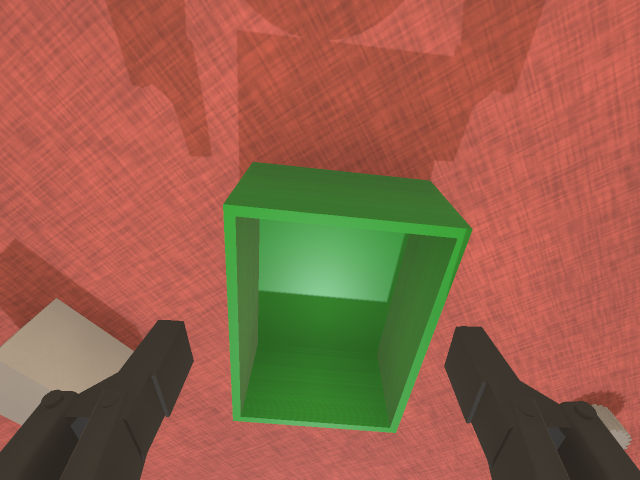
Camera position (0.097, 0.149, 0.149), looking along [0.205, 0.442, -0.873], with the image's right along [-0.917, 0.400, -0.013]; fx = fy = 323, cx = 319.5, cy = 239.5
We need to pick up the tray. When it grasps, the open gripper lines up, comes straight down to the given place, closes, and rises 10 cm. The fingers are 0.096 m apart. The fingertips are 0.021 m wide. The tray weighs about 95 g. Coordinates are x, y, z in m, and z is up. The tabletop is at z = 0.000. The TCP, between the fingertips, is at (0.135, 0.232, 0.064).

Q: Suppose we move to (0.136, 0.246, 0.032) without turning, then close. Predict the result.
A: It's held firmly, and lifts cleanly.

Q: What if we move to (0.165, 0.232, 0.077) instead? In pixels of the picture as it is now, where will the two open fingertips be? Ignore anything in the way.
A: (105, 393) and (377, 399)

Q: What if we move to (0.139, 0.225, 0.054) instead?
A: (178, 312) and (426, 317)

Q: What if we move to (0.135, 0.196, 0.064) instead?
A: (124, 266) and (424, 272)

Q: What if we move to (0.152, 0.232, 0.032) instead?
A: (183, 300) and (390, 304)

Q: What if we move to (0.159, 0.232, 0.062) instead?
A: (138, 356) and (385, 361)

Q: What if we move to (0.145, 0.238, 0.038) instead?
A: (198, 312) and (411, 316)
